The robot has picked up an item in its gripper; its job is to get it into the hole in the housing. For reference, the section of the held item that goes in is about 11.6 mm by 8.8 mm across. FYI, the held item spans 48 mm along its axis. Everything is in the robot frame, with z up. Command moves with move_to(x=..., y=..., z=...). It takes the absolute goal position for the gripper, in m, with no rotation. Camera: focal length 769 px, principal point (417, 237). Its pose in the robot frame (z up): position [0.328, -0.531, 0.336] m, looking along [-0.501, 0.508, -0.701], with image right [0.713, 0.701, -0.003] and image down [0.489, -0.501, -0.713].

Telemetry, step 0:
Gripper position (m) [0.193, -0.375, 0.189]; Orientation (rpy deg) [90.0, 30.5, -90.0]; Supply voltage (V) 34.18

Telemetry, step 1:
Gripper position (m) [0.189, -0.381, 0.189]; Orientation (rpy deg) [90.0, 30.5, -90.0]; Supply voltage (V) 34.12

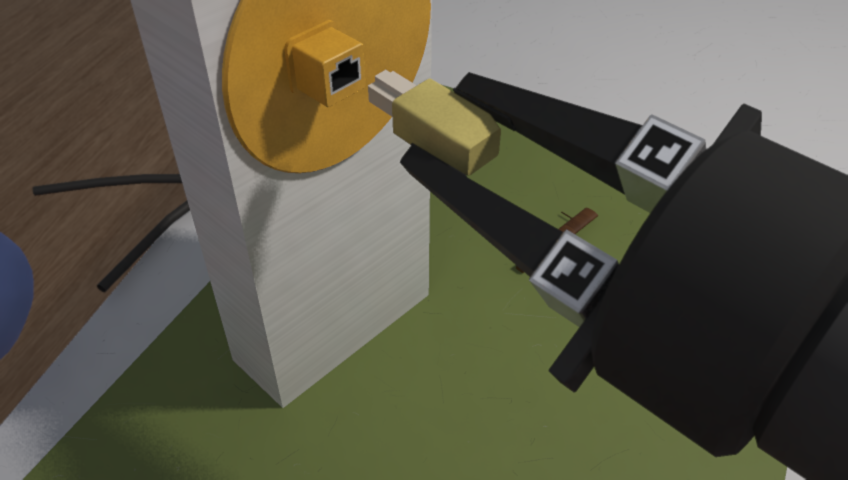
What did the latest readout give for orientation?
[90.0, 30.5, -90.0]
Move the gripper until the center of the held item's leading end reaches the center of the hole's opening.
move_to(x=0.177, y=-0.386, z=0.190)
